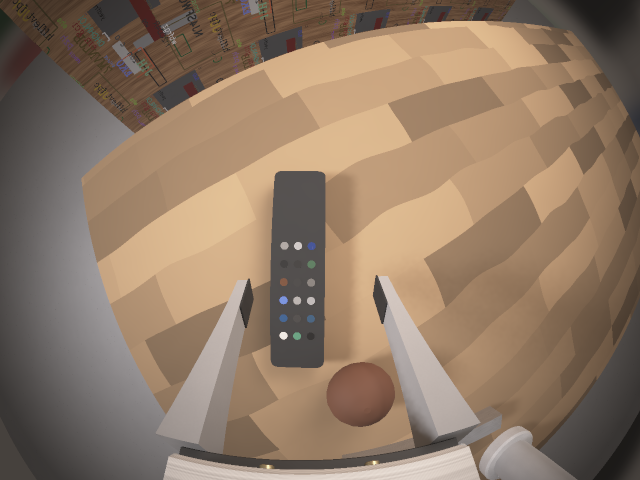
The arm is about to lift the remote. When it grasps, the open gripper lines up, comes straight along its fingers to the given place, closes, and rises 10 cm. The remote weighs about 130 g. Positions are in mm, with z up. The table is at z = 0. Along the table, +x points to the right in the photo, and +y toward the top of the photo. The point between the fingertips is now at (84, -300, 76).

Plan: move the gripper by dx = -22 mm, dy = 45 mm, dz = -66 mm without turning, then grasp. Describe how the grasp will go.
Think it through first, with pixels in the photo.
Open fingertips: (245, 235) and (332, 233)
Their height above the table: 10 mm
Way in: clear.
The fingers overlap it by 17 mm from their tips.
Width at the pads: 48 mm
Once gripped, the pads press on it head-on.
Weight: about 130 g
Center of mass: (298, 268)
The pads can hold that.
Answer: It's held firmly, and lifts cleanly.
